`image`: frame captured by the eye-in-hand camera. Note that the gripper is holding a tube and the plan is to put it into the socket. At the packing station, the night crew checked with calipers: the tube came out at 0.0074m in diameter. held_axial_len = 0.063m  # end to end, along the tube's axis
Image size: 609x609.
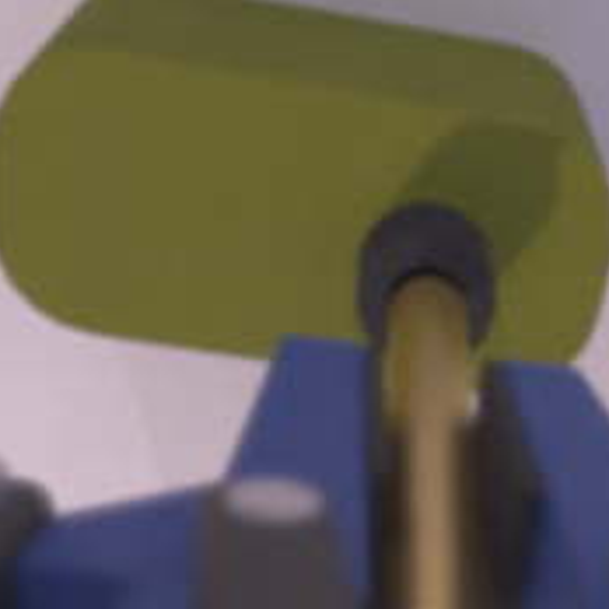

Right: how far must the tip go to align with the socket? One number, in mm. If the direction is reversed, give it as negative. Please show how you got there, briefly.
Tip at (428, 314), socket at (425, 303)
Gap along the axis ≈ 4.4 mm
Pushed straight in, it lands at (427, 296)
Its miss has a component of 1.9 px right
Scale that way ≈ 9.98 px/mm
Offset = 1.9 / 9.98 = 0.2 mm
So: -0.2
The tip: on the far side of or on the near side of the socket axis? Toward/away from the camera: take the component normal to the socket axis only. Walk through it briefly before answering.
Tip at (428, 314), socket at (425, 303)
Gap along the axis ≈ 4.4 mm
Pushed straight in, it lands at (427, 296)
Its miss has a component of 6.6 px to the near side
Scale that way ≈ 9.4 px/mm
Offset = 6.6 / 9.4 = 0.7 mm
So: near side
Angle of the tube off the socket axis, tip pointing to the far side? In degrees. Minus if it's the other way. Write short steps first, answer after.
If it were straight, the tube would be seen about 23° from end-on
It's seen about 19° from end-on
Its back end leans 23 - 19 = 4° to the near side, so its tip points to the far side
So: 4
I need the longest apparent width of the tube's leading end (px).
76 px
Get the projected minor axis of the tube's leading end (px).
72 px
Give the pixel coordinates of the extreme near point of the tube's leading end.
(426, 277)
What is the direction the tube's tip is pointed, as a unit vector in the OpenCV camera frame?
[0.00, -0.51, 0.86]
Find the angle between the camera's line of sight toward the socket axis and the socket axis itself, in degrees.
23°
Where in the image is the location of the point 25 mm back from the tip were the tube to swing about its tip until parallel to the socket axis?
(431, 436)
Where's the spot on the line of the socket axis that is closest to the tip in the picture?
(426, 321)
